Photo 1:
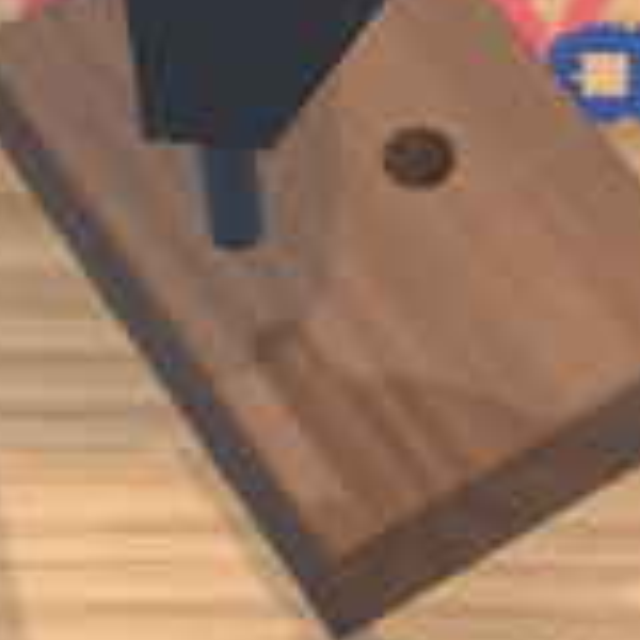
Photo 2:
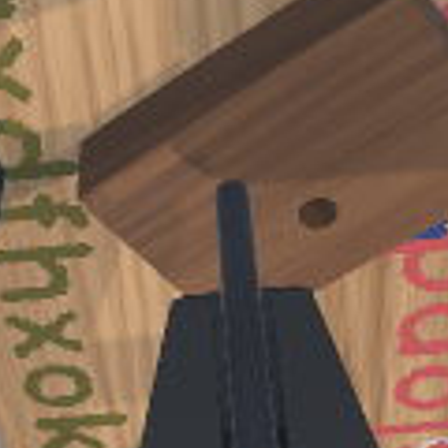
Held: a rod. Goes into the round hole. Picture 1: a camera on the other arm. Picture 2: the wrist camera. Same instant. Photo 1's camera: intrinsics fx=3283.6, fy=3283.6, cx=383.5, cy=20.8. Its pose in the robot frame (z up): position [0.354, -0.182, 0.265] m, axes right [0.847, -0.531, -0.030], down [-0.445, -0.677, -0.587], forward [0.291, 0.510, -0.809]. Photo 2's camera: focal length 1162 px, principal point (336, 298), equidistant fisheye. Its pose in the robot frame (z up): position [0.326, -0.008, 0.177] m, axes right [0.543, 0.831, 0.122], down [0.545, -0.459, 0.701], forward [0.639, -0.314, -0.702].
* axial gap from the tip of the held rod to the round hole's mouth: 9.7 mm
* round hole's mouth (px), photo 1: (419, 157)
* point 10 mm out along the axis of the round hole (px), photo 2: (326, 259)
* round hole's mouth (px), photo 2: (318, 213)
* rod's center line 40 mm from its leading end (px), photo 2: (253, 426)
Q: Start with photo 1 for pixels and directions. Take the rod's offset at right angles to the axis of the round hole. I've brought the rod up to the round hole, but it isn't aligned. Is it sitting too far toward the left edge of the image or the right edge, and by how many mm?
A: The left edge, 14.5 mm
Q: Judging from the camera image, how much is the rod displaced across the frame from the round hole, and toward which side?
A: 14.5 mm toward the left
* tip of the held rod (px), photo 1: (236, 226)
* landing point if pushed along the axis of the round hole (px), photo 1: (244, 293)
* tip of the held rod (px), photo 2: (231, 192)
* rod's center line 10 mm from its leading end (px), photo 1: (227, 152)
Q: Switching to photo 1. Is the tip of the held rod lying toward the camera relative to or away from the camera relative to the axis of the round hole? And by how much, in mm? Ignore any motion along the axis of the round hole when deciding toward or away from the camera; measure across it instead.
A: toward, 11.2 mm
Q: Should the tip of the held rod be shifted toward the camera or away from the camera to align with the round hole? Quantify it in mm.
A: away, 11.2 mm
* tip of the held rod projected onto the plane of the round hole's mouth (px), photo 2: (228, 148)
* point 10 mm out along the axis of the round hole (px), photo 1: (416, 86)
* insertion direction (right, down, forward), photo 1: [0.03, 0.59, 0.81]
